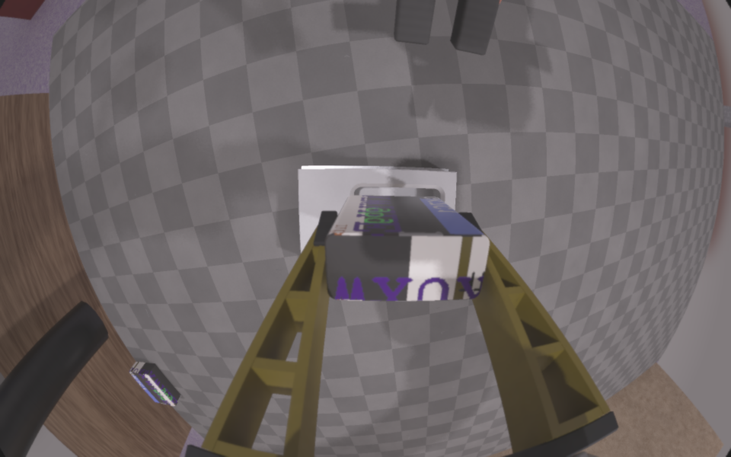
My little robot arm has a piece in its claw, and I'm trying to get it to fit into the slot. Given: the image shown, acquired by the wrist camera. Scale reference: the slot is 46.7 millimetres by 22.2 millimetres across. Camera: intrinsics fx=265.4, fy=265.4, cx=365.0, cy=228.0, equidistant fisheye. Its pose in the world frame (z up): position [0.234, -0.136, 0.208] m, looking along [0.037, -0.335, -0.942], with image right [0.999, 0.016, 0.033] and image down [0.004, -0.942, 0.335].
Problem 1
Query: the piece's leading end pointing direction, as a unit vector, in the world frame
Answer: [0.07, -0.05, -1.00]
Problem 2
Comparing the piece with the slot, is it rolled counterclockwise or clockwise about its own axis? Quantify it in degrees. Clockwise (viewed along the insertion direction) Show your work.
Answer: Across its leading end, its midline runs from (347, 216) to (439, 217)
Matched to the slot, that would run from (347, 215) to (439, 218)
So it's rolled about 0°
Final answer: 0 degrees
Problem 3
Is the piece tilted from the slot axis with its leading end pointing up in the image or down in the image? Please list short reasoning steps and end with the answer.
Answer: Leading end at (393, 216)
50 mm back along its center line: (405, 259)
If it were straight, that would be at (417, 246)
The difference has a component of 13.2 px down in the image
At about 3.29 px/mm, that's 13.2 / 3.29 = 4.0 mm
Its back end leans asin(4.0 / 50) = 5° that way, so its leading end points up in the image
Final answer: up
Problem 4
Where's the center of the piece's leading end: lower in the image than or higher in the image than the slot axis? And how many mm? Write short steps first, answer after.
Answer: Leading end at (393, 216), slot at (398, 208)
Gap along the axis ≈ 14.2 mm
Pushed straight in, it lands at (390, 212)
Its miss has a component of 3.3 px down in the image
Scale that way ≈ 1.89 px/mm
Offset = 3.3 / 1.89 = 1.7 mm
Final answer: lower, 1.7 mm
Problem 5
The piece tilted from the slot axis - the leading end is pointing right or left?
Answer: right
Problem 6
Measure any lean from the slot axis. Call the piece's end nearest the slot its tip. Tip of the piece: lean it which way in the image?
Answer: Left
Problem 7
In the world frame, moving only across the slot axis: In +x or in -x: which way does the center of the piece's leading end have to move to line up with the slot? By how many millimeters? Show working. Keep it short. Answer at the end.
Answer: Move right ≈ 4.4 mm, along [1.00, 0.01, 0.00]
Move down in the image ≈ -1.7 mm, along [0.01, -0.99, 0.13]
x: 4.4 × 1.0 + -1.7 × 0.01 = 4.4 mm
Final answer: +x, 4.4 mm
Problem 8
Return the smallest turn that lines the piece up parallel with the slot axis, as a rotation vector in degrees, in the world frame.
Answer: [-5, 4, 0]
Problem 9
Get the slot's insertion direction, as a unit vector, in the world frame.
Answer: [0.00, -0.13, -0.99]
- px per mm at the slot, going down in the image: 1.9
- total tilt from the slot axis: 6 degrees
